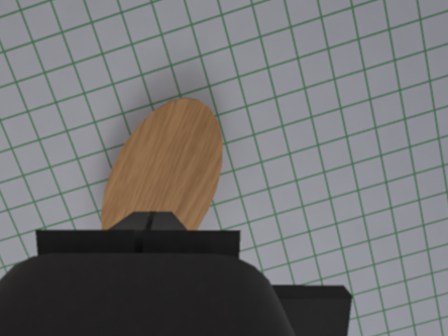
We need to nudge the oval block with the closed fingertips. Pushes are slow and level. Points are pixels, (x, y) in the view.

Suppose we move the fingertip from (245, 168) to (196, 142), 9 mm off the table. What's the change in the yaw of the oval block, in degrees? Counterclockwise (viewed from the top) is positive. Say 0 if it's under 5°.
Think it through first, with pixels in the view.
In the view, it goes mostly left.
The center of mass is at (161, 186).
The push's line passes above the center of mass.
Pushing left, above the center of mass, turns it counterclockwise.
Answer: 20
